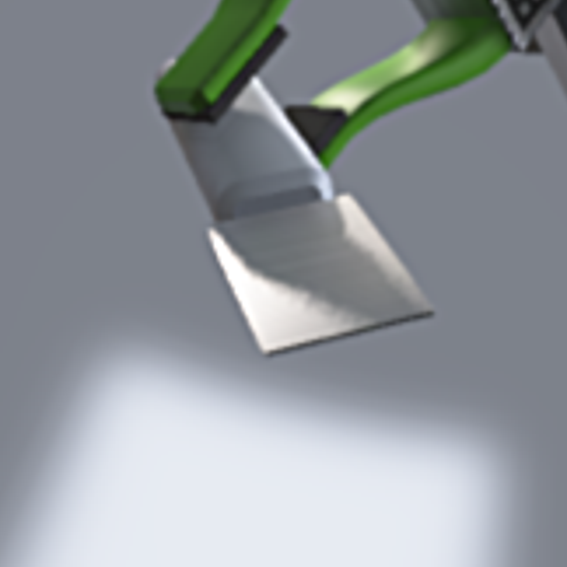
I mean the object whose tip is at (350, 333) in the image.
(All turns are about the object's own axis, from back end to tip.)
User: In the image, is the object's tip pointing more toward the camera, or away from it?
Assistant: toward

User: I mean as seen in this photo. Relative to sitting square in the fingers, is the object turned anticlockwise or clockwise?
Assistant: clockwise

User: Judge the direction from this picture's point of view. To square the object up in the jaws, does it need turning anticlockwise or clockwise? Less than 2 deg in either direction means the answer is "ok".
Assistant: anticlockwise
